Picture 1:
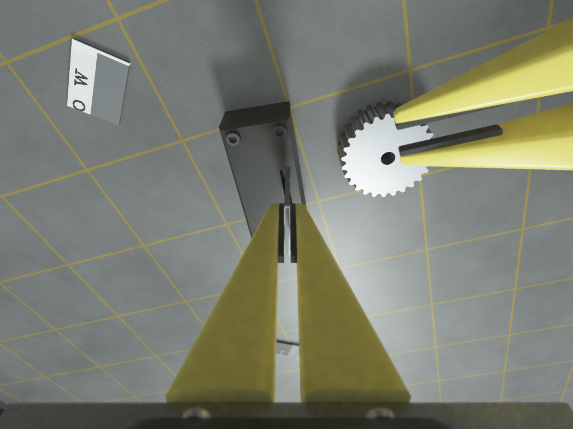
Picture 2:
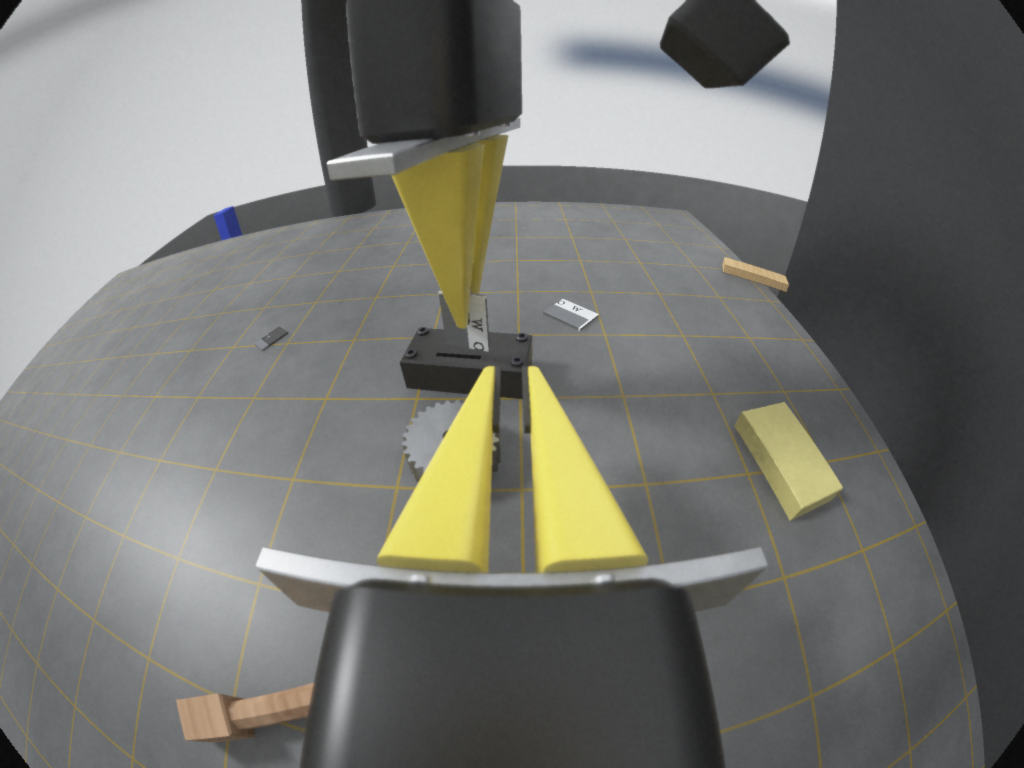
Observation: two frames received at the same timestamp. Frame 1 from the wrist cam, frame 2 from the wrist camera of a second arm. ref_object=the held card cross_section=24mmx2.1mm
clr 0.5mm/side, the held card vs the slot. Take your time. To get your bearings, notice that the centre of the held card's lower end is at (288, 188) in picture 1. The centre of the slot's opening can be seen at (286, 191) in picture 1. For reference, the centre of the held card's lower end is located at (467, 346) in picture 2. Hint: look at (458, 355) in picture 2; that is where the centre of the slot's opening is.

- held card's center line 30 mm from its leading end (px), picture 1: (287, 229)
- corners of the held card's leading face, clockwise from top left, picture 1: (285, 166), (290, 166), (290, 209), (285, 209)
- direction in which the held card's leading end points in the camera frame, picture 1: [0.02, -0.60, 0.80]
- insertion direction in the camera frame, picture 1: [0.00, -0.59, 0.80]
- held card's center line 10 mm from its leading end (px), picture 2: (465, 331)
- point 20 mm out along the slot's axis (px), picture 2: (454, 325)
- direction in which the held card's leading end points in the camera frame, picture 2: [0.02, 0.74, 0.67]
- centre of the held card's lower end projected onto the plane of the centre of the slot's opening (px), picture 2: (469, 358)
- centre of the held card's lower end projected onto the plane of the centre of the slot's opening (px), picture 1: (287, 180)

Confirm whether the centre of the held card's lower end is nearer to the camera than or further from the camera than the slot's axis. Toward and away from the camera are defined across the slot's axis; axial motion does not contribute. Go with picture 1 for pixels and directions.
nearer

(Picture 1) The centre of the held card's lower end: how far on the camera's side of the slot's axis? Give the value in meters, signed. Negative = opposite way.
0.0065

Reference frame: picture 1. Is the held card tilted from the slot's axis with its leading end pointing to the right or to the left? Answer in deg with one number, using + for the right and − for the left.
0.9

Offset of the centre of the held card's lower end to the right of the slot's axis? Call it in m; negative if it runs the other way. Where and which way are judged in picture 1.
0.0005

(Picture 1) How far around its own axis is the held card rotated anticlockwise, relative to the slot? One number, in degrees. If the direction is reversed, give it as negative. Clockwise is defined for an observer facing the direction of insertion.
-9.3

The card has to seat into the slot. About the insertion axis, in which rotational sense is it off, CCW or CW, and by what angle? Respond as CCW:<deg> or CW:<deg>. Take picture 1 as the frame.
CW:9.3
